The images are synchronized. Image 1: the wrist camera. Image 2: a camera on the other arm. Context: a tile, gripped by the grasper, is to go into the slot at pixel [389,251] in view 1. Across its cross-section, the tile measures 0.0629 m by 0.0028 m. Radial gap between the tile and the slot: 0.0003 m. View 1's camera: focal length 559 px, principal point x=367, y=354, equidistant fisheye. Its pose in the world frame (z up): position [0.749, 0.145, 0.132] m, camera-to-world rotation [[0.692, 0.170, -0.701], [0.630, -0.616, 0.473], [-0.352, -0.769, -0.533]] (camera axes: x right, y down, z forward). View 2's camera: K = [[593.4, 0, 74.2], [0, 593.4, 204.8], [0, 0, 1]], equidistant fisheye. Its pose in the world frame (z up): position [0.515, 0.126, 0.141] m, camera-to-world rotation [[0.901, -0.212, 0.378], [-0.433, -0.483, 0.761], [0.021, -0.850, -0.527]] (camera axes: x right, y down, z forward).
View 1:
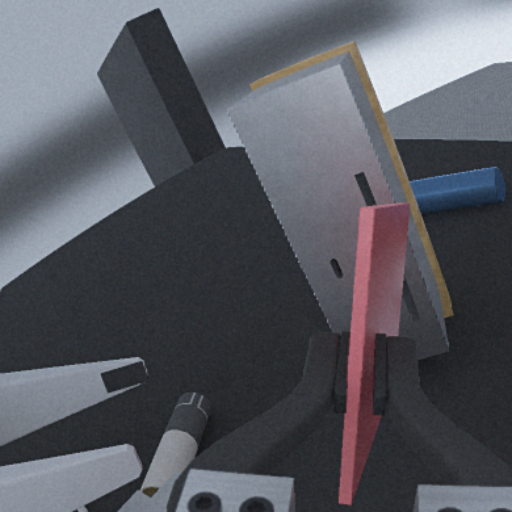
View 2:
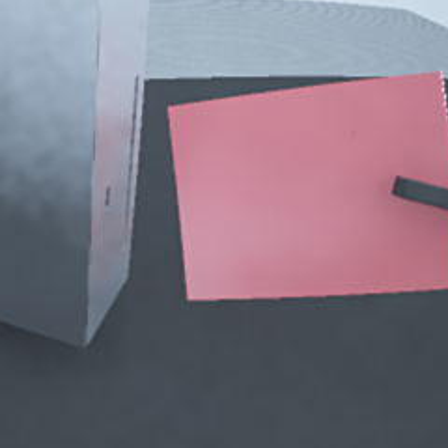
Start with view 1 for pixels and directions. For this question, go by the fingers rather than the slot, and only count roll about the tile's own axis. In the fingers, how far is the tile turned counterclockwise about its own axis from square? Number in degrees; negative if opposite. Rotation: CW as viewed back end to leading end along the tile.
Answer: -1

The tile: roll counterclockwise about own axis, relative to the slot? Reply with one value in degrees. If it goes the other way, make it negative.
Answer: -23

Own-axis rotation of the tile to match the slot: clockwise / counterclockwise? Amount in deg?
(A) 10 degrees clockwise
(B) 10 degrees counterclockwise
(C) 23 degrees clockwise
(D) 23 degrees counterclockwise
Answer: D

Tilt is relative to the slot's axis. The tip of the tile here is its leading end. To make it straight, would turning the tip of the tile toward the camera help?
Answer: Yes

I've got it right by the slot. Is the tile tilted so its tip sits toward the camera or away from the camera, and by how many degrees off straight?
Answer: Tip away from the camera, 19°
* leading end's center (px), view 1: x=398, y=293
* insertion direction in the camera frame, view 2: [-0.92, -0.23, 0.33]
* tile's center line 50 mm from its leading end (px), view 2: x=334, y=190
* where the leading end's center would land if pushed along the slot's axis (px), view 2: x=128, y=191
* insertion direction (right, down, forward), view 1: [0.03, -0.58, 0.82]

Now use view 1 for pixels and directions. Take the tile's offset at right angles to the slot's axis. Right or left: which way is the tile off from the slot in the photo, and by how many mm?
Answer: Right, 2.4 mm

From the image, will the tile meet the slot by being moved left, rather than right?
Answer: Yes
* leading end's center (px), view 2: x=179, y=203
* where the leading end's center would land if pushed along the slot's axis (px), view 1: x=397, y=270
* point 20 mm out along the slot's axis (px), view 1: x=390, y=276

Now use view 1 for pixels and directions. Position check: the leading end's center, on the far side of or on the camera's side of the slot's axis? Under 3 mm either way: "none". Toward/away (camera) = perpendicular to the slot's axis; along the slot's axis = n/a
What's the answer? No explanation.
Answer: far side

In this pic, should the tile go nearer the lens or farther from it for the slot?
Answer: Nearer
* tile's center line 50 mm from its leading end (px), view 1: x=379, y=326
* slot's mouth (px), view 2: x=130, y=169
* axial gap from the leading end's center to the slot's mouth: 17.6 mm

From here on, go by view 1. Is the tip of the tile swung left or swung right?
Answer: It's swung right.

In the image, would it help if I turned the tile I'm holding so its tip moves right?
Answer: No
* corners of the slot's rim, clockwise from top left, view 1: x=354, y=175, x=363, y=171, x=420, y=319, x=412, y=321
